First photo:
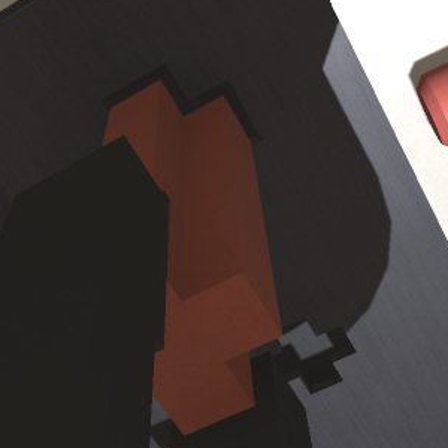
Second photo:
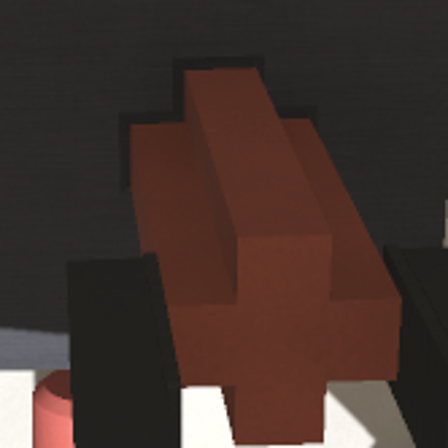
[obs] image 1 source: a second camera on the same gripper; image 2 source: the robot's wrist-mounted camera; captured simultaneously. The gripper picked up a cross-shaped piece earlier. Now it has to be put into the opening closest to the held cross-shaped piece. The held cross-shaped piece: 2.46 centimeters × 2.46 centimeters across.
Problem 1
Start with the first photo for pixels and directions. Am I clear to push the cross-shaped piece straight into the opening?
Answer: Yes. It's lined up and straight, so slide it straight in.
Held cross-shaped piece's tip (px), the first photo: (173, 153)
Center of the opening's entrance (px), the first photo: (174, 148)
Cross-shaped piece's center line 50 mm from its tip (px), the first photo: (167, 324)
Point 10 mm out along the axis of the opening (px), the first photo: (174, 173)
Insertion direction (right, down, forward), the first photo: [0.02, -0.51, 0.86]
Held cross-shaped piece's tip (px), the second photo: (219, 154)
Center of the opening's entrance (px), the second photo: (218, 151)
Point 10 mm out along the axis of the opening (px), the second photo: (226, 178)
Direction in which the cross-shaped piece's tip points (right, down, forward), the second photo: [-0.03, -0.36, 0.93]
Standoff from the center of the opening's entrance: 1.8 mm
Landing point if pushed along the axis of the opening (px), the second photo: (218, 149)
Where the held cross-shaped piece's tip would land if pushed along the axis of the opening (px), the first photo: (173, 149)
